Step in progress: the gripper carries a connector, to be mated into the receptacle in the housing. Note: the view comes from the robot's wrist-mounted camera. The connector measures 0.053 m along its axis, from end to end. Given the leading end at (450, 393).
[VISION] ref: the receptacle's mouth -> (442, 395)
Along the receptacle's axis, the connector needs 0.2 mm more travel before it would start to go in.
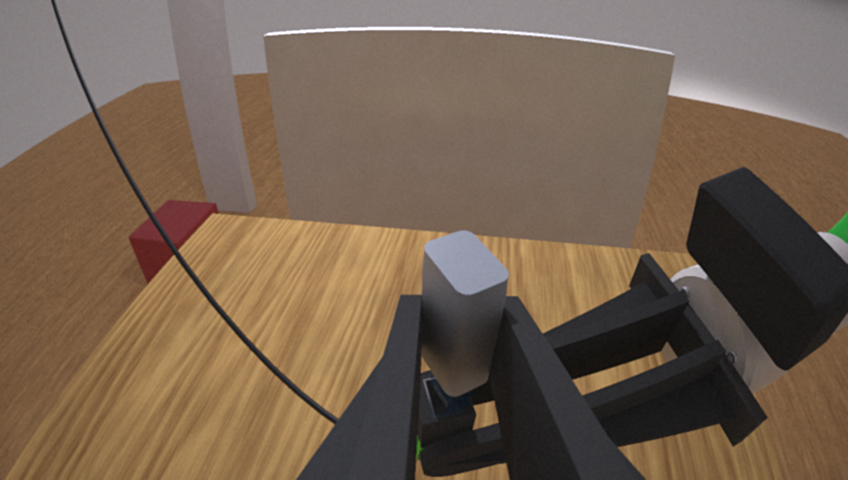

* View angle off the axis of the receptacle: 30°
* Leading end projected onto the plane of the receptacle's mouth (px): (450, 393)
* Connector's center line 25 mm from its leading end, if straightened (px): (456, 343)
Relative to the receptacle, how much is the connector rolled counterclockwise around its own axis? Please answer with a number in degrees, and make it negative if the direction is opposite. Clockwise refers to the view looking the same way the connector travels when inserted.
15
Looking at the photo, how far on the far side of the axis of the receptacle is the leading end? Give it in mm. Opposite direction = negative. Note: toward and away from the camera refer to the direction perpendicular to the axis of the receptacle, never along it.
0.9
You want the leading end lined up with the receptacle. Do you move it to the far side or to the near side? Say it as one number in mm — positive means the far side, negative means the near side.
-0.9
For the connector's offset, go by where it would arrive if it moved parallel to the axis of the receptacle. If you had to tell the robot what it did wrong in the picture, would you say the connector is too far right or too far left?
I'd say it's too far right.
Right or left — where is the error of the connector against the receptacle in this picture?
Right
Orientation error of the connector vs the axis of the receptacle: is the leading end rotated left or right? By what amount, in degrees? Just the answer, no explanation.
0°
